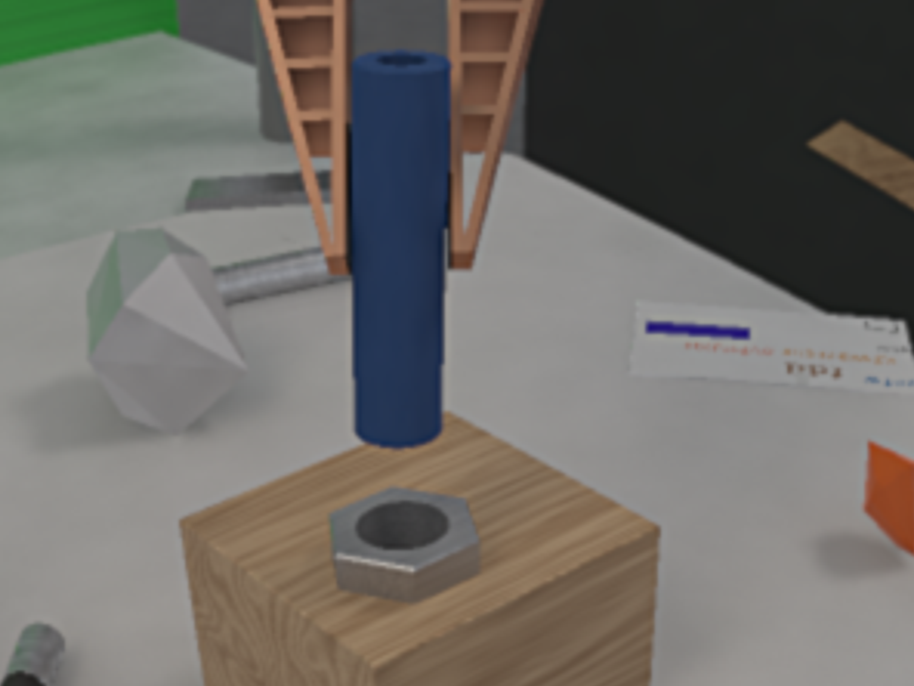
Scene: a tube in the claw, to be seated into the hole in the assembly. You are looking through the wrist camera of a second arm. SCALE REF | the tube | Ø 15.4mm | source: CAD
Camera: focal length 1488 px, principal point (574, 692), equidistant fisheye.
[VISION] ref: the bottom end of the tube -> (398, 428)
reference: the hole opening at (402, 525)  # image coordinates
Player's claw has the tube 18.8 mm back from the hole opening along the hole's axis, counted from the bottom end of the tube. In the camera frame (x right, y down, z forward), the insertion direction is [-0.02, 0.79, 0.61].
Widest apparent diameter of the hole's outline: 95 px
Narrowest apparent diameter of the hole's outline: 49 px
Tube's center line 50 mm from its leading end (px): (400, 148)
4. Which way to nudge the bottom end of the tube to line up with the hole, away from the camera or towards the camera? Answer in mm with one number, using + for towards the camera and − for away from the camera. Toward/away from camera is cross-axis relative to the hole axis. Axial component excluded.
+1.3
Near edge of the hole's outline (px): (403, 550)
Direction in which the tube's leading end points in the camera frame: [-0.06, 0.80, 0.60]
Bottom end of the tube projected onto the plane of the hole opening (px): (402, 521)
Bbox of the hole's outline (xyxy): [355, 501, 449, 550]
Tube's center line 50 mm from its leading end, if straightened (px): (387, 149)
